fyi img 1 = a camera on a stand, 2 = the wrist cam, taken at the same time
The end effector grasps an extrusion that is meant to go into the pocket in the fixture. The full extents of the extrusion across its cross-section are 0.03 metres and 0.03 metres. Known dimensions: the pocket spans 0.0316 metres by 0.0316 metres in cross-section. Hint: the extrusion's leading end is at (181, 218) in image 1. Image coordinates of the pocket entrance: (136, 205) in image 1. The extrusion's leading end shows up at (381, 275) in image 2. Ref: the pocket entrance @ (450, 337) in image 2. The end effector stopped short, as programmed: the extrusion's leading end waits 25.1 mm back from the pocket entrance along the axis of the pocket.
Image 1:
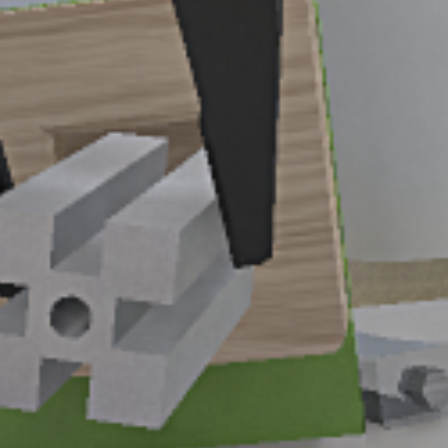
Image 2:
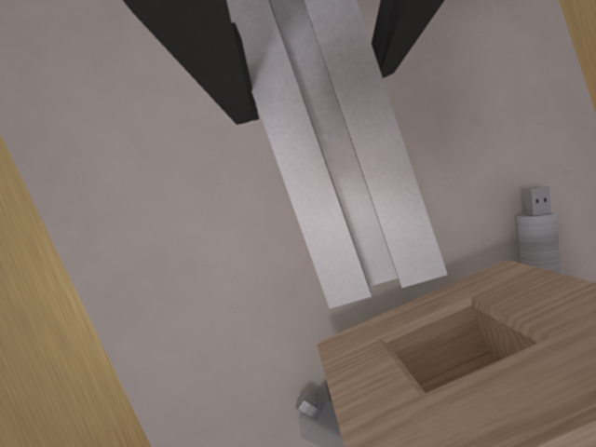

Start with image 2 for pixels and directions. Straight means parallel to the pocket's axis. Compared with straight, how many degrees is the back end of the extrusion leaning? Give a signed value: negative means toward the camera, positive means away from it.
+2°
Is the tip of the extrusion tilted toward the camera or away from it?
toward
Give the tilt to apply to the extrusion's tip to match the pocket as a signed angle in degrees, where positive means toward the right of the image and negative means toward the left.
+3°
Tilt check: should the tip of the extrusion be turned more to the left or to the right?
right
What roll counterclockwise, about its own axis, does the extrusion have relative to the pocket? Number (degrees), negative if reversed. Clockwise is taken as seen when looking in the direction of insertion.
-13
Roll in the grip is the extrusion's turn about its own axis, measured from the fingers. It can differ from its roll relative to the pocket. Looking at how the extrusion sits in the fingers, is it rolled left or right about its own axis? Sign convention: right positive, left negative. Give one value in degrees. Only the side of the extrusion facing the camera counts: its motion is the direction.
-16
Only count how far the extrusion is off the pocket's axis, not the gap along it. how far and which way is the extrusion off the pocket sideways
11.6 mm left
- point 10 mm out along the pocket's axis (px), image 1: (130, 210)
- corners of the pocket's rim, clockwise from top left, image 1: (50, 136), (204, 119), (222, 274), (69, 289)
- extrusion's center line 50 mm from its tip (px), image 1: (134, 260)
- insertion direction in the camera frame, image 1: [0.15, -0.09, 0.98]
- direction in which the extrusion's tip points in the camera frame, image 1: [0.21, -0.11, 0.97]
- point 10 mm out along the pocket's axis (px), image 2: (438, 307)
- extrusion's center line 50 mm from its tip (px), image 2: (324, 110)
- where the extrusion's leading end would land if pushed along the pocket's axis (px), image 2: (412, 352)
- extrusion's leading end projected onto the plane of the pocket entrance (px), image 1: (194, 203)
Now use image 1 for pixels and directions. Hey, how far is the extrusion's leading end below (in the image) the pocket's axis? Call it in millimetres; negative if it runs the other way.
-0.5
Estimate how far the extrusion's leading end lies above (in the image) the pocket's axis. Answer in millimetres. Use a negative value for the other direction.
+0.5
